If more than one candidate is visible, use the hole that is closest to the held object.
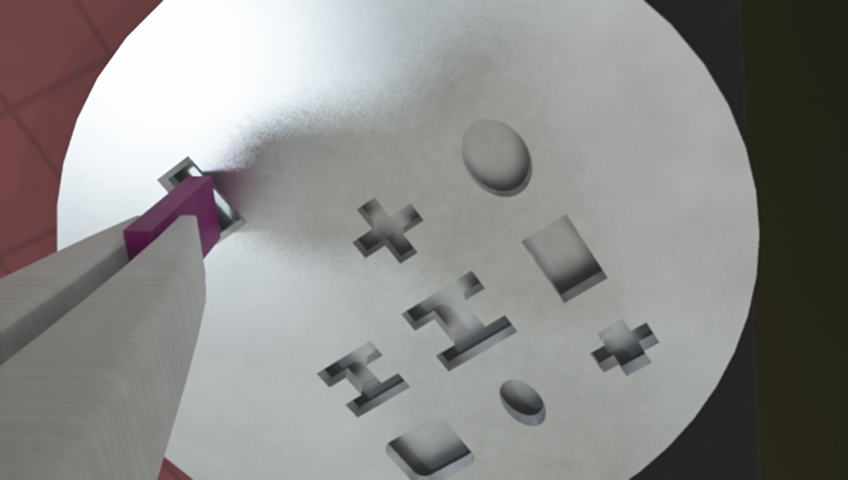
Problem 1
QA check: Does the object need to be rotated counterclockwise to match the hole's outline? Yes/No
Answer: Yes

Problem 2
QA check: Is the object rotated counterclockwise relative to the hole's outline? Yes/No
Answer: No

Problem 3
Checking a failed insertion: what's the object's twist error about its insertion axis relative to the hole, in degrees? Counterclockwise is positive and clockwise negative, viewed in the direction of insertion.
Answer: -35°

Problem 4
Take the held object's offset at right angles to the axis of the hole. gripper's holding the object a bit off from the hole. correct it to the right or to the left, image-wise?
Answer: to the left
